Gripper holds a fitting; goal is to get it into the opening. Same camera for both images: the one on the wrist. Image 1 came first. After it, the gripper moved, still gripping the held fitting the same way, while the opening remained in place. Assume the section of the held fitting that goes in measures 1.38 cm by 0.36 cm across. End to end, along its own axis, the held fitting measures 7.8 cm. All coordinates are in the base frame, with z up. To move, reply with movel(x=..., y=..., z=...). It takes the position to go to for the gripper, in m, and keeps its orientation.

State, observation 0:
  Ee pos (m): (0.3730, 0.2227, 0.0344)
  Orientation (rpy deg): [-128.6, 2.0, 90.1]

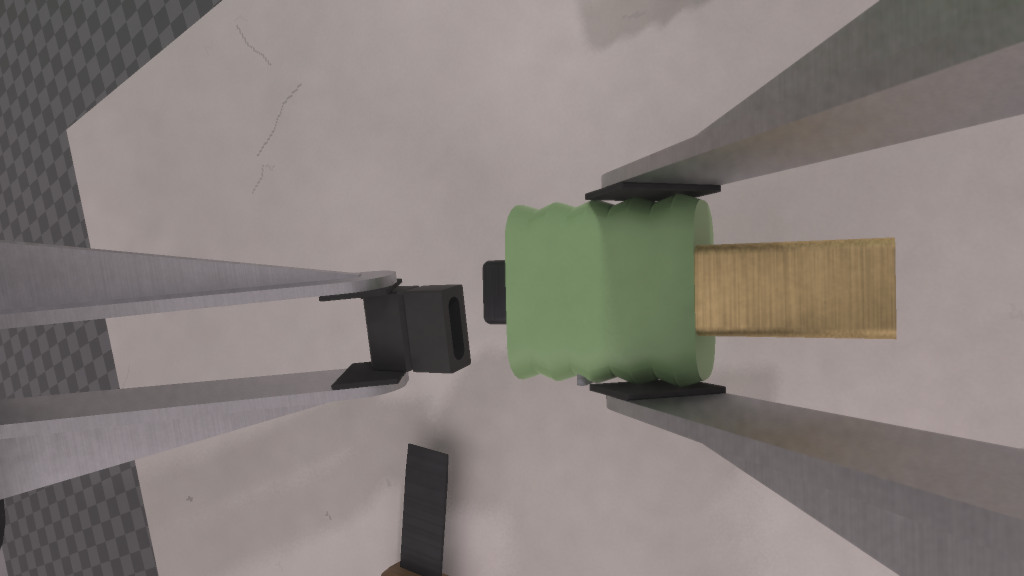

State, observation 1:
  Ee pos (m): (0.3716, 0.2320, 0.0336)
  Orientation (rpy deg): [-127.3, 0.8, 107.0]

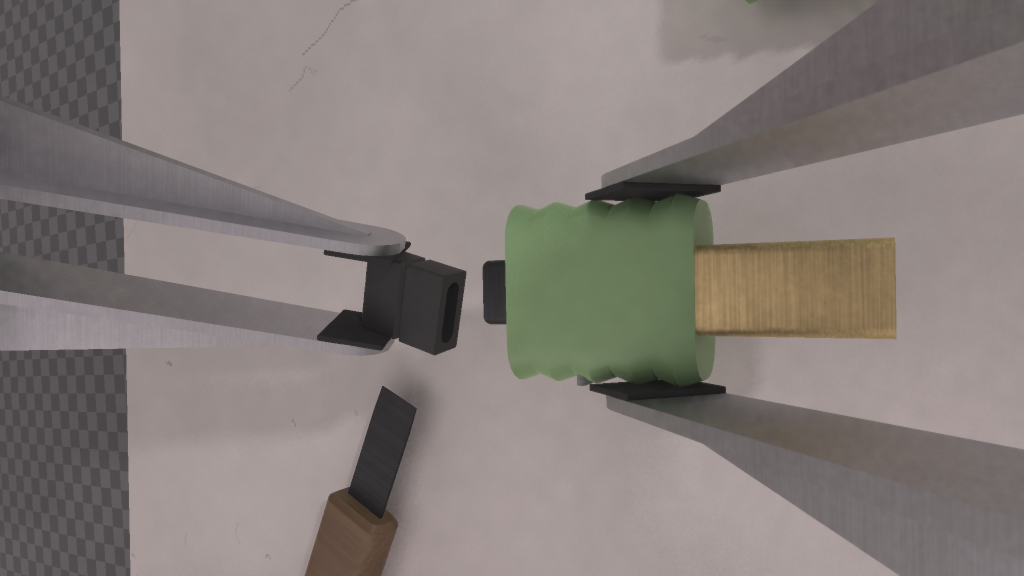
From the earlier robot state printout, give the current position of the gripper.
(0.3716, 0.2320, 0.0336)
